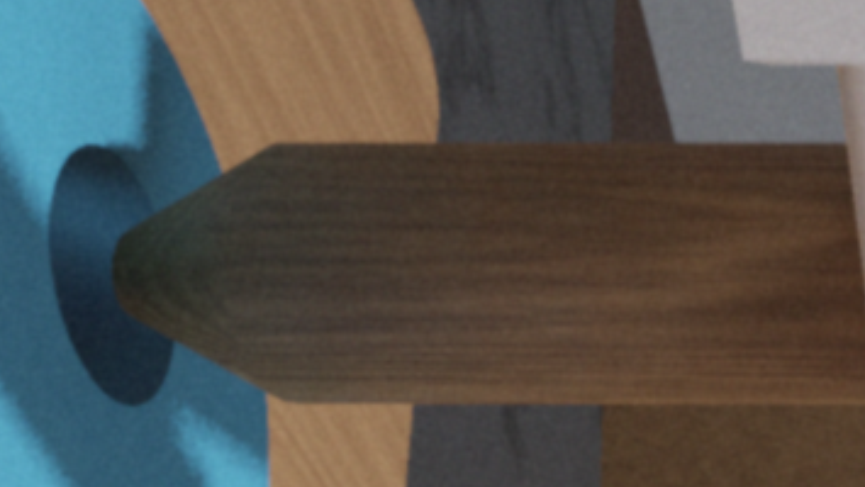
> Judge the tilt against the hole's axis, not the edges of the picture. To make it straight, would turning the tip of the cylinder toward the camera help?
Yes

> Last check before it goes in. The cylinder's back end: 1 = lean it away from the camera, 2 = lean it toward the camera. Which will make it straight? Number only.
1

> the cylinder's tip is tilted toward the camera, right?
no

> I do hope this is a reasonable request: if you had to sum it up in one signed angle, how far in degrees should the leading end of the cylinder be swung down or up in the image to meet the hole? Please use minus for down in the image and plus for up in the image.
-6°

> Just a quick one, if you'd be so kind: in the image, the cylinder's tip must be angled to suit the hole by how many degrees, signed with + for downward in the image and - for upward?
+6°
